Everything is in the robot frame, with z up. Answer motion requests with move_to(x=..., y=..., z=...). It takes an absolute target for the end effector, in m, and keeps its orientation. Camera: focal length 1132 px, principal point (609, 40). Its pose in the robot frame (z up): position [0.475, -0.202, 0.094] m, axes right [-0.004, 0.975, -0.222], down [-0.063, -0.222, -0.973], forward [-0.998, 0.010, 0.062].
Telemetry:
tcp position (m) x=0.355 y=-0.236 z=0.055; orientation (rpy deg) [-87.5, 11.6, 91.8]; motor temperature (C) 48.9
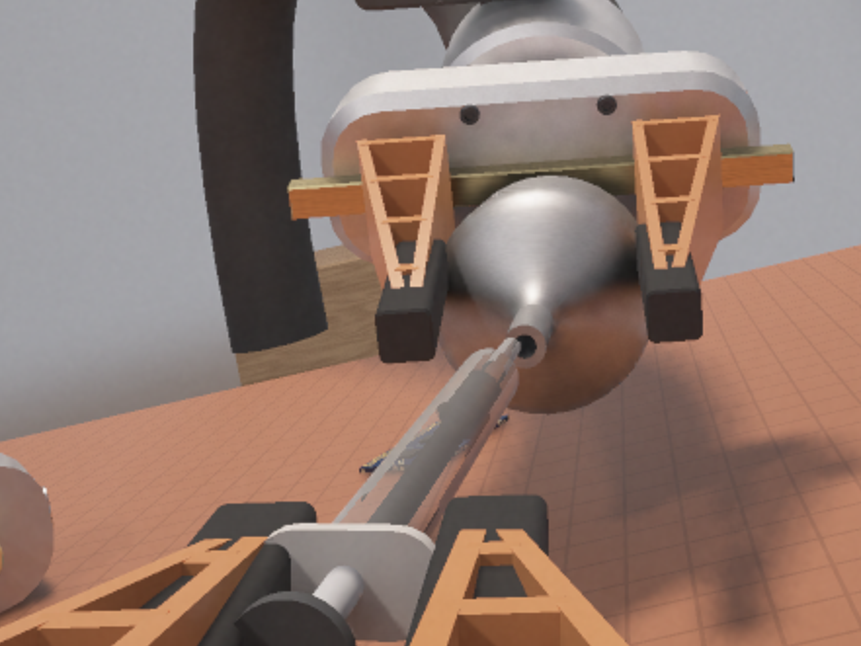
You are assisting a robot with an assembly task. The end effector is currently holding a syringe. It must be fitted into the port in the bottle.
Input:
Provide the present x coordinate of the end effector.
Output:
0.355
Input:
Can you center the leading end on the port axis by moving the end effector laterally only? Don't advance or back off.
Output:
move_to(x=0.355, y=-0.235, z=0.053)
